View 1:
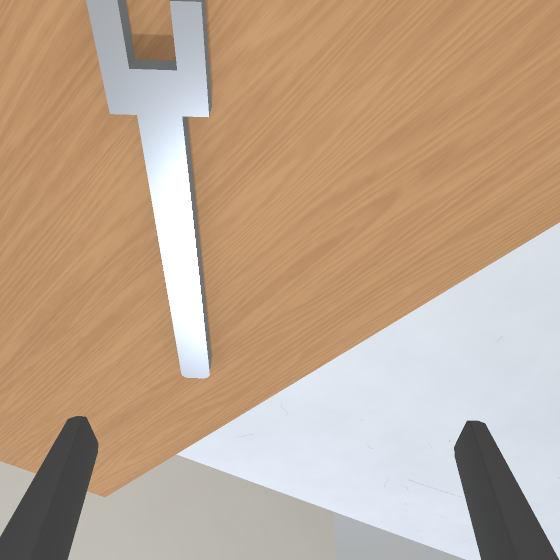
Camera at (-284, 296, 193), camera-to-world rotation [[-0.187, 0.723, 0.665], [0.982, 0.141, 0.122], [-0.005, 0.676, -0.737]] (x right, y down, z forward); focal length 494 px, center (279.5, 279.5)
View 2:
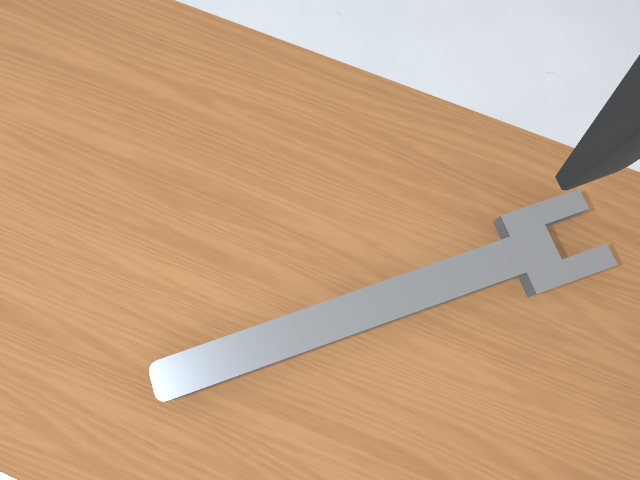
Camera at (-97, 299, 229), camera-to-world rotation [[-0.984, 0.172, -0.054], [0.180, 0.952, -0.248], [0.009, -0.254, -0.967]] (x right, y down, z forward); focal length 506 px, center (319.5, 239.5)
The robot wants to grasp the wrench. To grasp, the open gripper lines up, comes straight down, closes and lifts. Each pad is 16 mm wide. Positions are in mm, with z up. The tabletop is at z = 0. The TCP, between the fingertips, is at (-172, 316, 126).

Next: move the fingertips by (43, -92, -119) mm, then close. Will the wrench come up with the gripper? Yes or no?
No

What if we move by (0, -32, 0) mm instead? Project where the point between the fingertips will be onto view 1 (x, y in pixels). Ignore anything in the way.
(150, 419)

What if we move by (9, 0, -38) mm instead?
(272, 339)
